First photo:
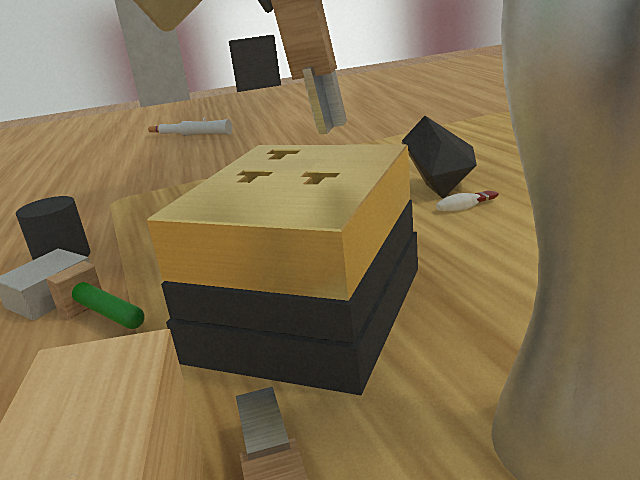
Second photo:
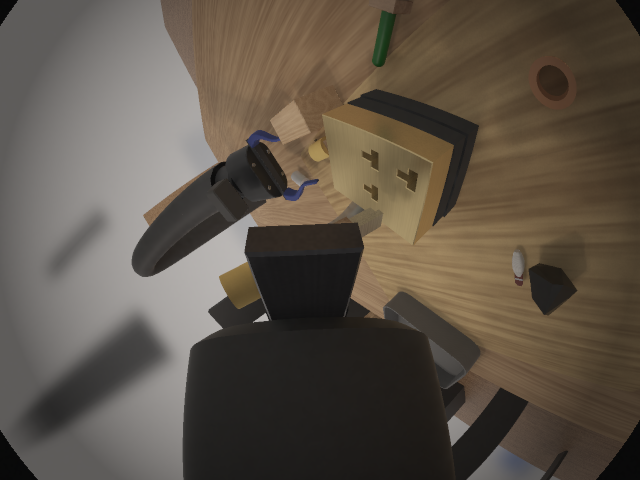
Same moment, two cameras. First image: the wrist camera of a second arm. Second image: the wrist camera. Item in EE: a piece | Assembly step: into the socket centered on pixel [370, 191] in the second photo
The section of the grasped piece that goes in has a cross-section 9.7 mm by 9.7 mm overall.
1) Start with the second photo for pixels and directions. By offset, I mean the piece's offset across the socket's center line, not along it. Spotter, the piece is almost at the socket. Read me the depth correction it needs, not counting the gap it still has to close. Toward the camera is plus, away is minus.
-8 mm
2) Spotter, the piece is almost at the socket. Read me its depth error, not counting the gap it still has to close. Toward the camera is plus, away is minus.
+8 mm
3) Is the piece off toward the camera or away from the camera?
toward the camera
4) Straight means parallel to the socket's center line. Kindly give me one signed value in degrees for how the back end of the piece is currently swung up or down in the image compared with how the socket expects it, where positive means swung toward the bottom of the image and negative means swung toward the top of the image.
-8.1°
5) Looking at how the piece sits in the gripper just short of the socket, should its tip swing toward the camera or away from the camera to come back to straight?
Its tip should swing 2.2° toward the camera.
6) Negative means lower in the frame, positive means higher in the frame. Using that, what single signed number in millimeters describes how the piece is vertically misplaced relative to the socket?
-12 mm
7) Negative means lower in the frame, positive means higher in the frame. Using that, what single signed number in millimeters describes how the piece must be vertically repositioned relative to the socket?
+12 mm
